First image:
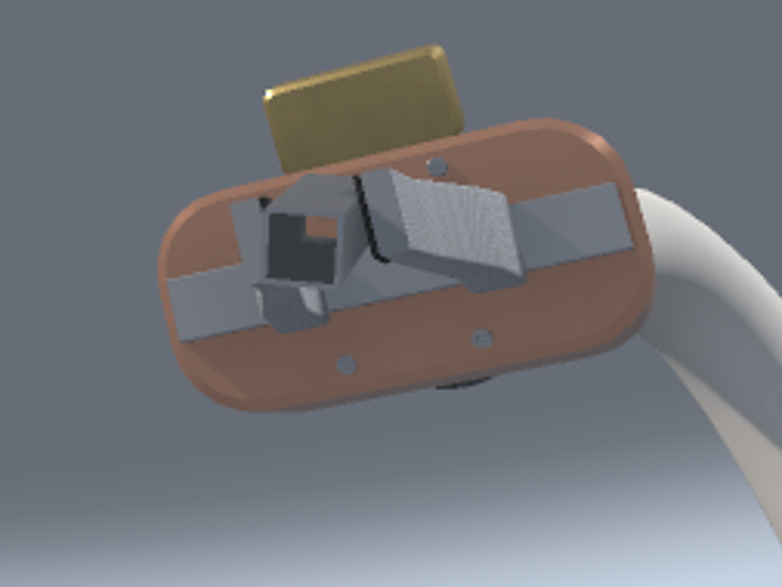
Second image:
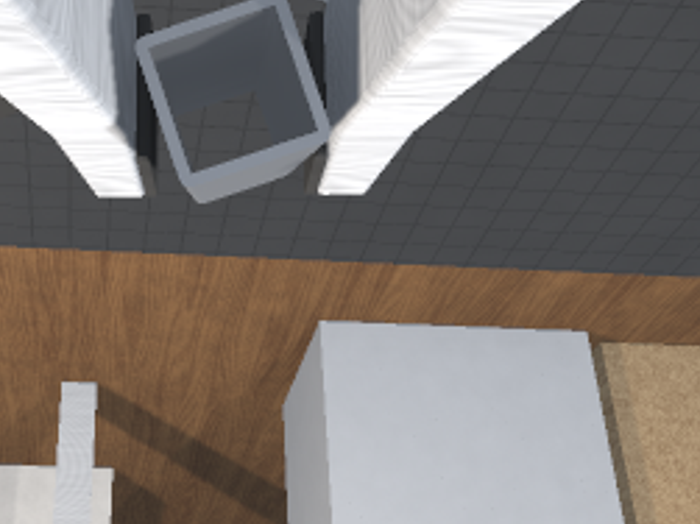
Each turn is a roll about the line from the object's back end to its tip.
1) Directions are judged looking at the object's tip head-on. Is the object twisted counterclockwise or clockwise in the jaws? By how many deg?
Clockwise, 18 degrees

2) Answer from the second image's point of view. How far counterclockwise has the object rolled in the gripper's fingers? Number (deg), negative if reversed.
18
